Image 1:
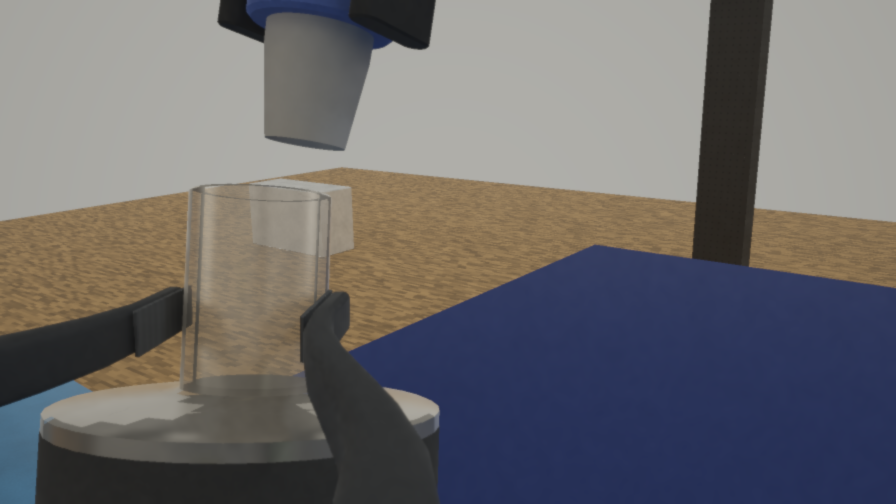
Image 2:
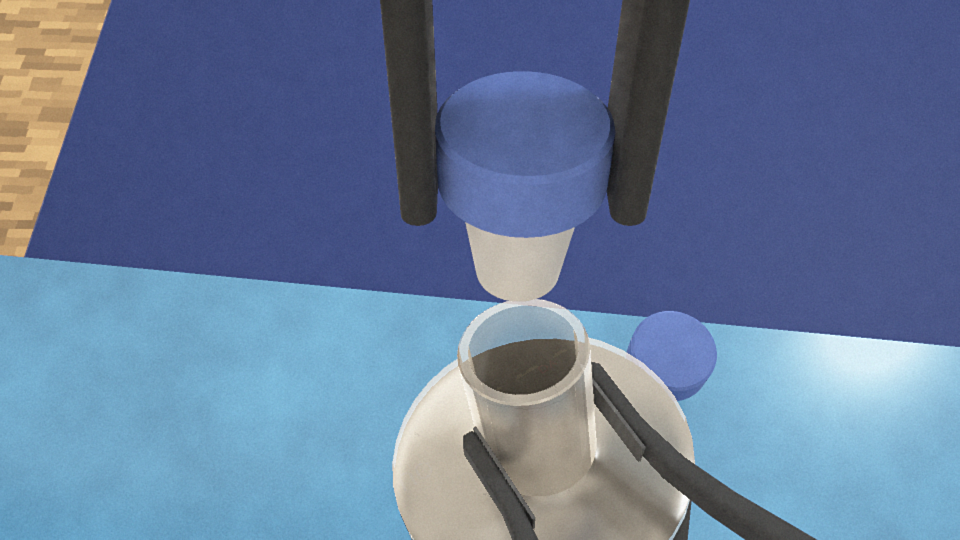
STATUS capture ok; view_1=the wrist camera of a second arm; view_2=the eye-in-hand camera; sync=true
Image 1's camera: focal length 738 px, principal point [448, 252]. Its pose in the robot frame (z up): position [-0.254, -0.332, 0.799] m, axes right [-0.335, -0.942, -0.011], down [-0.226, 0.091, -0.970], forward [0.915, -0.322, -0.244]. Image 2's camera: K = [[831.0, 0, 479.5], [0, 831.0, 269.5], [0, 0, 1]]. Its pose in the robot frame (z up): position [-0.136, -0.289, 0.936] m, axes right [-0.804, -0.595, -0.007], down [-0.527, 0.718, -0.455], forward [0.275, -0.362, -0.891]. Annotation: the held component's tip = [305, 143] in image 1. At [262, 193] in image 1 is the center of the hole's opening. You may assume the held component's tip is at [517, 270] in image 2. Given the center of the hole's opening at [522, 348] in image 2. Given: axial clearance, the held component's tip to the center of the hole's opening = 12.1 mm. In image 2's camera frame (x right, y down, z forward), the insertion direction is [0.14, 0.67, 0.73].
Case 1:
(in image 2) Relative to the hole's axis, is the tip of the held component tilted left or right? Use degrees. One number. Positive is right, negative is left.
-8
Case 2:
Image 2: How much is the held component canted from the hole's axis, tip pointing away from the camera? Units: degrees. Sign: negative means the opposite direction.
+1
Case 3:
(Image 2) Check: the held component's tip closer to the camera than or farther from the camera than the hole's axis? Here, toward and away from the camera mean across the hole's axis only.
farther
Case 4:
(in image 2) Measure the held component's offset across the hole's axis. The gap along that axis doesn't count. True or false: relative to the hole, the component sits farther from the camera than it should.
True
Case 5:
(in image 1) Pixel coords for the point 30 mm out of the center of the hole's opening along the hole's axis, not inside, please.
[268, 46]
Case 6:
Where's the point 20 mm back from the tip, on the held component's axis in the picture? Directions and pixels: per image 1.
[318, 50]
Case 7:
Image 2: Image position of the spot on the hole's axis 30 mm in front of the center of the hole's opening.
[506, 248]
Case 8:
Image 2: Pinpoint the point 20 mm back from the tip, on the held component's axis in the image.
[521, 198]
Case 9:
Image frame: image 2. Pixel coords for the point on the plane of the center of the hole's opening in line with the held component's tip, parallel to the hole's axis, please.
[523, 307]
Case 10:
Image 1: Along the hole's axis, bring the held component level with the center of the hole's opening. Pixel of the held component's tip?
[302, 200]
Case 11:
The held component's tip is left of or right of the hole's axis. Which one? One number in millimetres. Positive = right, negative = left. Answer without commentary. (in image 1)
+8.2
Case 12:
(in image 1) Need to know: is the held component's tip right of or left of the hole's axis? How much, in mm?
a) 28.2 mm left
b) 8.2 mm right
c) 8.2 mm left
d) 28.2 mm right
b
